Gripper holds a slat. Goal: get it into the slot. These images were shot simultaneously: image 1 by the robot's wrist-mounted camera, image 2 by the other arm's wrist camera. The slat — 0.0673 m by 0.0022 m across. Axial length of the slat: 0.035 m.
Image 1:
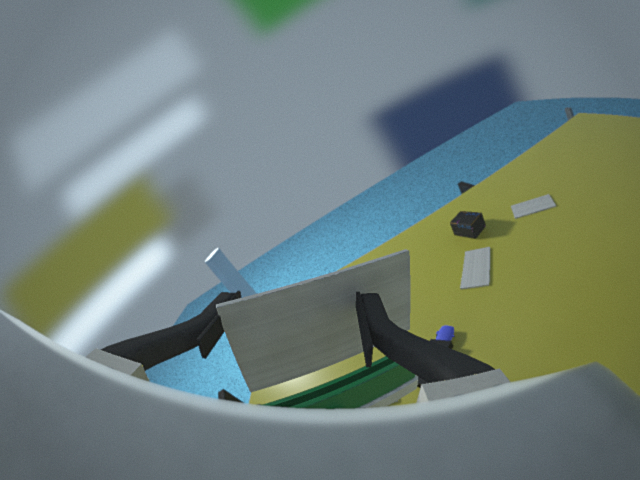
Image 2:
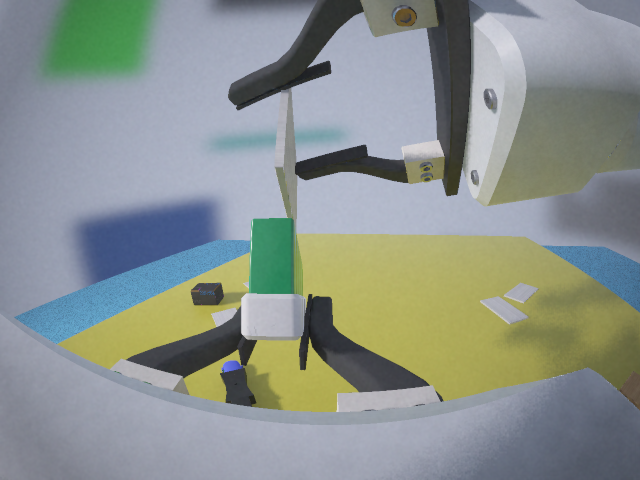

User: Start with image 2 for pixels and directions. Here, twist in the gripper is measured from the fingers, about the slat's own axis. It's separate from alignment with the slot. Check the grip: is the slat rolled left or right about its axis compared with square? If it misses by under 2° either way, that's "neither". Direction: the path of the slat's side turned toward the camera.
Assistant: Right
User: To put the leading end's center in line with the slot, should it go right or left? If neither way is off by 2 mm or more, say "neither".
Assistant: neither
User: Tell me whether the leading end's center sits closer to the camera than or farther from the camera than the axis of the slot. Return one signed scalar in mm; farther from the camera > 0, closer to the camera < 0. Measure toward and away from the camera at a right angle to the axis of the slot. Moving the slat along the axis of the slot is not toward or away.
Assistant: 0.4
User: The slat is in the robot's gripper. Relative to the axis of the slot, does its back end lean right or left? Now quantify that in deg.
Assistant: 0°
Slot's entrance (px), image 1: (339, 384)
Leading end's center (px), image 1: (337, 361)
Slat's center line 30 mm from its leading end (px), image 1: (326, 291)
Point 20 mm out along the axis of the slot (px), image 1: (333, 348)
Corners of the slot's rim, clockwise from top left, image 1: (257, 410), (404, 349), (409, 353), (258, 416)
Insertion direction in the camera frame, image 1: [0.14, 0.96, 0.25]
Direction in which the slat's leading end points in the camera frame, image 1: [0.14, 0.96, 0.25]
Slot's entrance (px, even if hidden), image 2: (287, 251)
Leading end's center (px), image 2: (289, 214)
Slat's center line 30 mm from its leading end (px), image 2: (291, 144)
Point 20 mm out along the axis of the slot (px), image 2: (288, 197)
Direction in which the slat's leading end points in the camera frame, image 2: [0.02, 0.97, -0.23]
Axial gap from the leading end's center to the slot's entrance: 13.7 mm
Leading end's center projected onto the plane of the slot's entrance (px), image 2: (288, 251)
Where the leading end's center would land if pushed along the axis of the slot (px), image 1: (340, 384)
